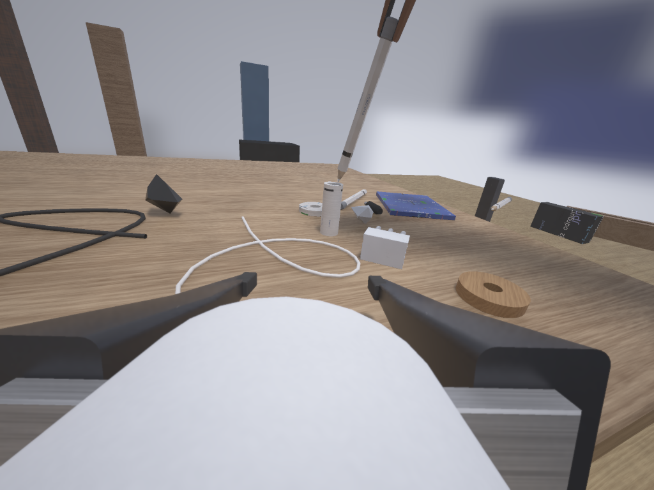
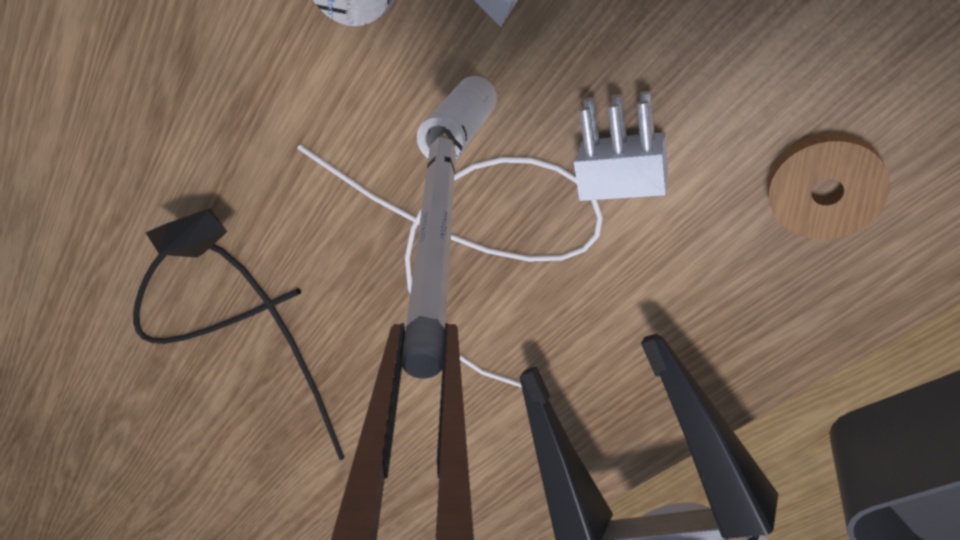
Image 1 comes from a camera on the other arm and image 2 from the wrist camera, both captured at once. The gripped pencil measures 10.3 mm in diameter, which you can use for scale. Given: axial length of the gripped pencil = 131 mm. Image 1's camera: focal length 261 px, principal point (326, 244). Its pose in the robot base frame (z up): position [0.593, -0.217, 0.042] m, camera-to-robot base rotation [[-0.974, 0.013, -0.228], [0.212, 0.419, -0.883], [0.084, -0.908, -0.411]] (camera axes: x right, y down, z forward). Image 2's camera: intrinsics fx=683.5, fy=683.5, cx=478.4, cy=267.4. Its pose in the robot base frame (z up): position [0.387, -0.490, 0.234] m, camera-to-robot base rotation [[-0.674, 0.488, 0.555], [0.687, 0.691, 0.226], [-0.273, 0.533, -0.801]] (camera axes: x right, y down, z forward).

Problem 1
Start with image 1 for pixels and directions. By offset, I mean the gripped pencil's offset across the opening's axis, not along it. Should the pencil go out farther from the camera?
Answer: No
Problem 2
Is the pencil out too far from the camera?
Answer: Yes
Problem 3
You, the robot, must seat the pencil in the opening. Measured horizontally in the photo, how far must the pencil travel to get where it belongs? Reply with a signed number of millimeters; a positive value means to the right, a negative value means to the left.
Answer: -4.3 mm
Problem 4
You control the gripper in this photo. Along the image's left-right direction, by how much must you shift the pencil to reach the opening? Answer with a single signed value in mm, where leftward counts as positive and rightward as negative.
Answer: +4.3 mm
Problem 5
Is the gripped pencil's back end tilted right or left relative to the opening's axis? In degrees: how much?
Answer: right, 13°
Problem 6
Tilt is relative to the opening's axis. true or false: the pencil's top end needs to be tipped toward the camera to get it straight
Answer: false
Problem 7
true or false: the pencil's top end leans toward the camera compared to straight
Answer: true
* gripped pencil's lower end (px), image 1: (338, 181)
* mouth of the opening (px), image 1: (333, 183)
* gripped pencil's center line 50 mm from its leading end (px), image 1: (355, 131)
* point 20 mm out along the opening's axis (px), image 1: (335, 163)
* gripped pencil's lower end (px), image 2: (444, 134)
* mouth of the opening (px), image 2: (439, 141)
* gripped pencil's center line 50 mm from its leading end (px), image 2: (438, 197)
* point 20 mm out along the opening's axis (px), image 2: (422, 161)
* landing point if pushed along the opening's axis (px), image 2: (445, 132)
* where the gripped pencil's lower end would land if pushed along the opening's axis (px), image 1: (337, 183)
